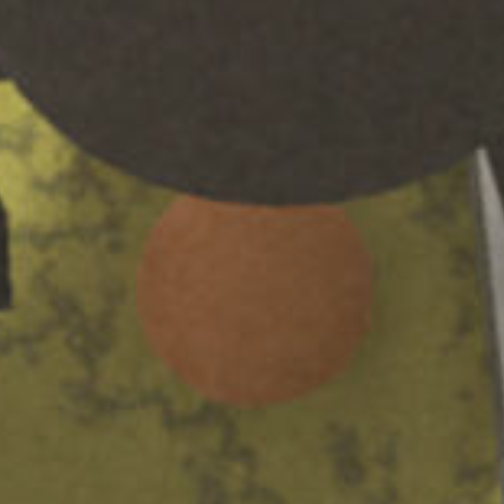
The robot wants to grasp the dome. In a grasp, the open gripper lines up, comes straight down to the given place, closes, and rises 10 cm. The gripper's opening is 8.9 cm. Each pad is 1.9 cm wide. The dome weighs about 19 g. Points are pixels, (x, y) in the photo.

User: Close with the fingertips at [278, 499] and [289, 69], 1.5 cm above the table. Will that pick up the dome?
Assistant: No.
